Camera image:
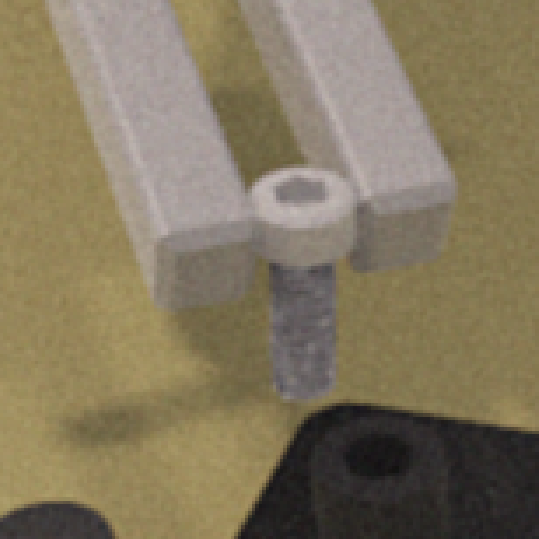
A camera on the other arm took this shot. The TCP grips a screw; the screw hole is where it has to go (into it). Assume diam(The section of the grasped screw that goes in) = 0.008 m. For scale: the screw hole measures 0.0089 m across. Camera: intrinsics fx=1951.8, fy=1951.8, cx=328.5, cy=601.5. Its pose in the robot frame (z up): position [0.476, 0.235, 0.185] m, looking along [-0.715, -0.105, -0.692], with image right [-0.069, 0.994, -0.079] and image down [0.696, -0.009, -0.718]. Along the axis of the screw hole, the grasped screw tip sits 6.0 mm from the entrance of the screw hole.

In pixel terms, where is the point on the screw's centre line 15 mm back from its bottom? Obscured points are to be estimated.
(303, 279)
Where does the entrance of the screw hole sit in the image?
(378, 455)
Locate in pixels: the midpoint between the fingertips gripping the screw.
(310, 256)
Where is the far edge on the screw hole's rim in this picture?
(376, 432)
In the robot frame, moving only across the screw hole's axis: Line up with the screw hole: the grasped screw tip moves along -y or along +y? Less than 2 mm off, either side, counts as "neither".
+y
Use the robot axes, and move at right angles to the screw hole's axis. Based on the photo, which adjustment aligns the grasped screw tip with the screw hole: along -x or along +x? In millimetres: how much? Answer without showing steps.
6.8 mm +x
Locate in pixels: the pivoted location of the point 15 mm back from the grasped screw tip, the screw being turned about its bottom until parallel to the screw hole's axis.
(293, 281)
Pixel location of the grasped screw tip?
(304, 383)
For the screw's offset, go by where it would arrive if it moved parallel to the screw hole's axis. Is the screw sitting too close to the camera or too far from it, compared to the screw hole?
Too far
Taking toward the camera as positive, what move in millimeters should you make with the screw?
7.8 mm
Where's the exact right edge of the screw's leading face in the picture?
(335, 382)
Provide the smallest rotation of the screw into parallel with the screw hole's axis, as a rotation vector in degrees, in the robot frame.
[4, 2, 0]
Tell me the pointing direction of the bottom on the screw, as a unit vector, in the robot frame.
[0.04, -0.07, -1.00]
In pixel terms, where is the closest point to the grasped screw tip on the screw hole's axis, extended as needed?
(375, 416)
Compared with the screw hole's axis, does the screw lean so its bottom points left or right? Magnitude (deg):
4° left
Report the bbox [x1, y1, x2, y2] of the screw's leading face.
[273, 365, 335, 402]
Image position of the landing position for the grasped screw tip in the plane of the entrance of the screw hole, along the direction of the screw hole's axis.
(308, 421)
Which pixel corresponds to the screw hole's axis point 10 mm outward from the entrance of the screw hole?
(373, 390)
